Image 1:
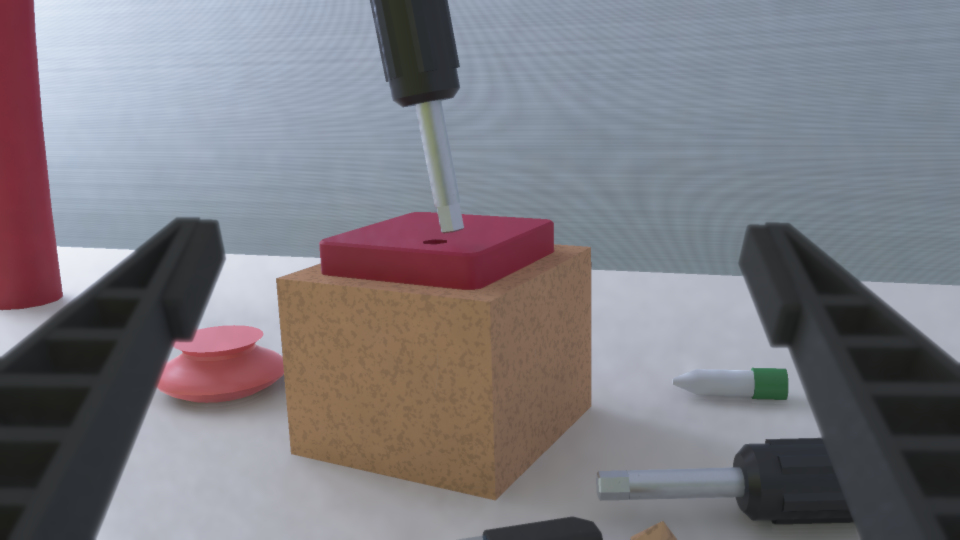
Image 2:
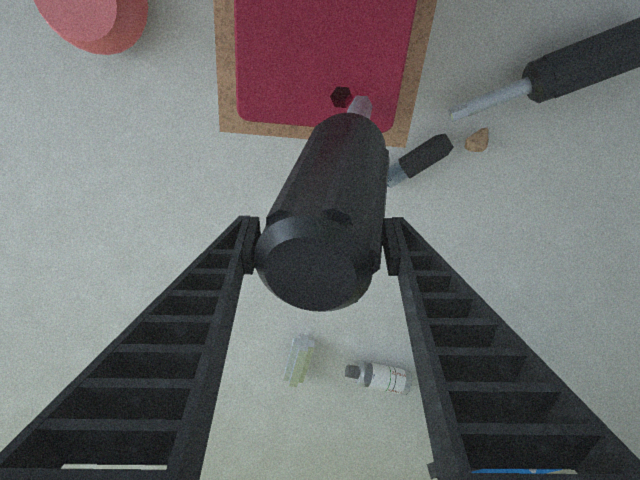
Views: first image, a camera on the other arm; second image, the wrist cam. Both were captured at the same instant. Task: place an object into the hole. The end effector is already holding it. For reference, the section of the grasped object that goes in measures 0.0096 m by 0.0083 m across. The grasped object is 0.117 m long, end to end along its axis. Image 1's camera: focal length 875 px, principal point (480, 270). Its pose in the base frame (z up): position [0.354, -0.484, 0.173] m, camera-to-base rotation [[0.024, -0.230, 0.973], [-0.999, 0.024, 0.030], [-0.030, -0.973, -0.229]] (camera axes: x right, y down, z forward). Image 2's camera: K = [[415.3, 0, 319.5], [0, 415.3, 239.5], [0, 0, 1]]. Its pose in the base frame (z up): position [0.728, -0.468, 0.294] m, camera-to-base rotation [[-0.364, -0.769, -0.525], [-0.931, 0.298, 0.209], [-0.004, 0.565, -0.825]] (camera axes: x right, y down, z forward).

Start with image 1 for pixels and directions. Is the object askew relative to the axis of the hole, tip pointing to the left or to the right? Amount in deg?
right, 8.6 deg
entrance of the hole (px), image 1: (435, 241)
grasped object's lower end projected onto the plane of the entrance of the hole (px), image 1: (453, 244)
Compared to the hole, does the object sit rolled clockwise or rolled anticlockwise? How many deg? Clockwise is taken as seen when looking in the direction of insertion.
anticlockwise, 4.7 deg
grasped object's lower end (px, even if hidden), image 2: (361, 105)
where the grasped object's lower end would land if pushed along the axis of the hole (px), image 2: (360, 102)
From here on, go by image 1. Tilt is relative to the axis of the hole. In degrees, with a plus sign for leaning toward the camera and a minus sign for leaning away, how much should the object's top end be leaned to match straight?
+4.1°
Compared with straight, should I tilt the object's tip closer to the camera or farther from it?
Farther from the camera.
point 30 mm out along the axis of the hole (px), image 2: (344, 119)
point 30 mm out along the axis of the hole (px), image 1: (431, 162)
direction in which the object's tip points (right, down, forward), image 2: [0.17, -0.56, 0.81]
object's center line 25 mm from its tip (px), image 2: (355, 124)
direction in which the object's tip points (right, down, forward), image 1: [0.18, 0.97, 0.16]
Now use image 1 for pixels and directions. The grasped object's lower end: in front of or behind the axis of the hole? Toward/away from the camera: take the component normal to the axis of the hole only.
in front
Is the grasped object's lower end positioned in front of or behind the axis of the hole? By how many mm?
in front, 5 mm
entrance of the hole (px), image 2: (341, 97)
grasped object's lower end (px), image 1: (452, 230)
